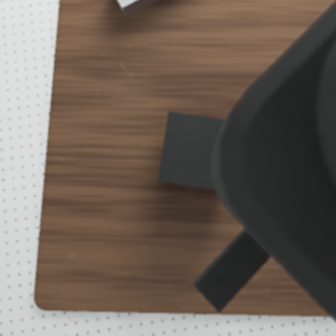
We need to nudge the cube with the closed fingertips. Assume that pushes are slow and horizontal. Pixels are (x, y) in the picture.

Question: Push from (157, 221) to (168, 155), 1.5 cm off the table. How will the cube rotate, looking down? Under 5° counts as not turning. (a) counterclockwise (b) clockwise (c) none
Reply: b
